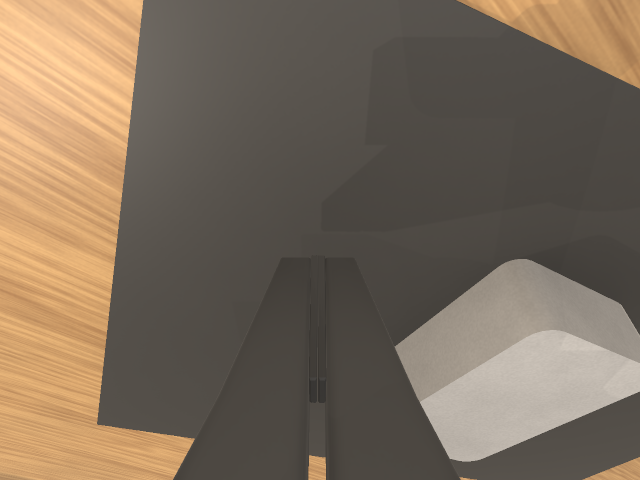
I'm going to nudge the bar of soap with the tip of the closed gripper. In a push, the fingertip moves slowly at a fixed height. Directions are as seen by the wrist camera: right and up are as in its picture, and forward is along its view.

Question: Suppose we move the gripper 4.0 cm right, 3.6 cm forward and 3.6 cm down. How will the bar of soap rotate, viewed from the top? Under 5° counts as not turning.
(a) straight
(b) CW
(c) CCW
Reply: c
